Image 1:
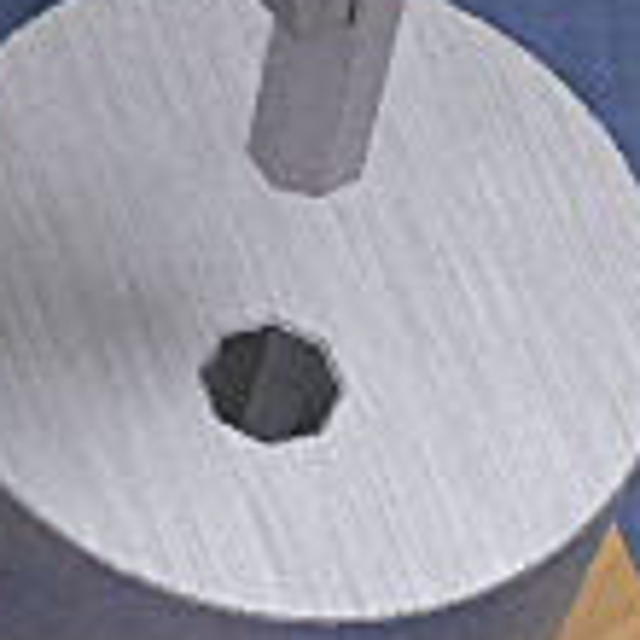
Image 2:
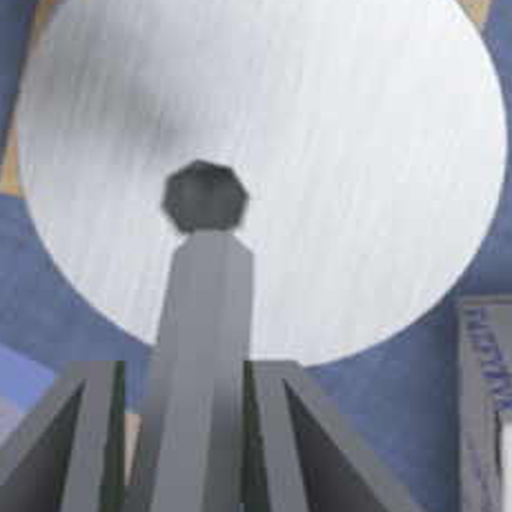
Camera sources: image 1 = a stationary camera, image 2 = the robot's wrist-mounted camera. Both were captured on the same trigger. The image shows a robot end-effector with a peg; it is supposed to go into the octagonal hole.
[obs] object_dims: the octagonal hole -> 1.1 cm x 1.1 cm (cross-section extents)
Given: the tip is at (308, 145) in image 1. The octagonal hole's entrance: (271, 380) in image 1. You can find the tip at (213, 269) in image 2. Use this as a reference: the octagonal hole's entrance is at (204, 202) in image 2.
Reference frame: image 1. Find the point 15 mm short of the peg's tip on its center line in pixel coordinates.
(331, 41)
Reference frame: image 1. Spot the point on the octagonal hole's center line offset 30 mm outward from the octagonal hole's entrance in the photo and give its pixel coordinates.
(335, 187)
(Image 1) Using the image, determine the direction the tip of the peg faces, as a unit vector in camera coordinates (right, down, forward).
[-0.12, 0.51, 0.85]
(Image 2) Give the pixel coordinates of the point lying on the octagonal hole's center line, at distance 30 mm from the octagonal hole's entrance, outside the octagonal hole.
(200, 323)
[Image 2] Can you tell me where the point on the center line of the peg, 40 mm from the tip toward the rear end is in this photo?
(183, 508)
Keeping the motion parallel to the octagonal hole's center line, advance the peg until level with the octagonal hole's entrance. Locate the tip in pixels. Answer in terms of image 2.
(215, 165)
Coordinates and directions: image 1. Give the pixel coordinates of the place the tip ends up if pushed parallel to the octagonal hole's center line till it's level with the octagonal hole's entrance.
(251, 324)
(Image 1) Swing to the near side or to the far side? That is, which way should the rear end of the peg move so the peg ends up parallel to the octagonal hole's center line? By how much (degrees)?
Far side, 2°
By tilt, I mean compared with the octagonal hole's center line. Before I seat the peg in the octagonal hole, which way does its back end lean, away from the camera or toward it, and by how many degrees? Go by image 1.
Toward the camera, by 2 degrees.
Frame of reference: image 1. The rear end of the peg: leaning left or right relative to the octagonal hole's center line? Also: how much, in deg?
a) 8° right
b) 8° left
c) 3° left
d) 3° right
c
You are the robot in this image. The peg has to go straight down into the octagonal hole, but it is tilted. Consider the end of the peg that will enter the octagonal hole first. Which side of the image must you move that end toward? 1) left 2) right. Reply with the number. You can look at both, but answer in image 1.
1
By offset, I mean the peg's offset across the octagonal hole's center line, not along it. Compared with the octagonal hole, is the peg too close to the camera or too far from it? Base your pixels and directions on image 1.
Too far
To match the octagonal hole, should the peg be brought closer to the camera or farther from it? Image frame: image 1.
Closer
